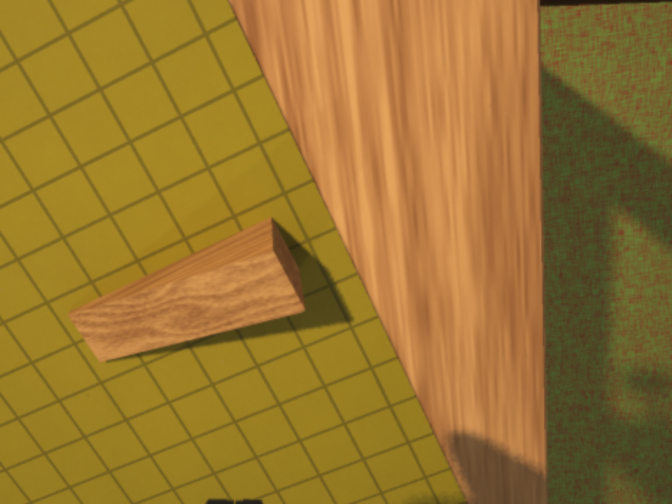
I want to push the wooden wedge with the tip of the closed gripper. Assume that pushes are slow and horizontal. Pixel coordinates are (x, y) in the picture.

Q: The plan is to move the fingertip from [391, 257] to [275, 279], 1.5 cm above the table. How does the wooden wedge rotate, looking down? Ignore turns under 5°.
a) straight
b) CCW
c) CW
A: a
